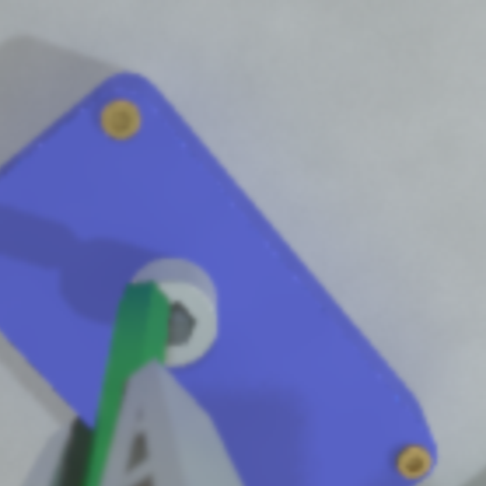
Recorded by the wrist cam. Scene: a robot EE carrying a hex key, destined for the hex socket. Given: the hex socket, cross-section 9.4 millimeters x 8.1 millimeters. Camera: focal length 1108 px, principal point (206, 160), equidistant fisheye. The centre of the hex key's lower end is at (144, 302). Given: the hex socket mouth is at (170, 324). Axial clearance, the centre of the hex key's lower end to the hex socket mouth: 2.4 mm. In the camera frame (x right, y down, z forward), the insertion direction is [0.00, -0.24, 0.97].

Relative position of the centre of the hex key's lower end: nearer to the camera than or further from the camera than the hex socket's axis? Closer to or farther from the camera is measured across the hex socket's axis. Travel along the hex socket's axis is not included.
nearer
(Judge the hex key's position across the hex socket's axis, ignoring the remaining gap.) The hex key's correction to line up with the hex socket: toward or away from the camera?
Away
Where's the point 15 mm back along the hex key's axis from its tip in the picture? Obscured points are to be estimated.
(138, 337)
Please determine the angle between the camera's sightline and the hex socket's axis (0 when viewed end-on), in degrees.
23°
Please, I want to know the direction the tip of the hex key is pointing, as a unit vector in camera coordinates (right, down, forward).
[0.00, -0.24, 0.97]
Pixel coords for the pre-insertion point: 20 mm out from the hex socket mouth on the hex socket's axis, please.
(166, 374)
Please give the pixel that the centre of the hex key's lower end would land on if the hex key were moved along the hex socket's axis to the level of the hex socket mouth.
(144, 296)
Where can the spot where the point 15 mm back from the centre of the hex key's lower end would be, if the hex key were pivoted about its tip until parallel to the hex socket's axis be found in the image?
(138, 337)
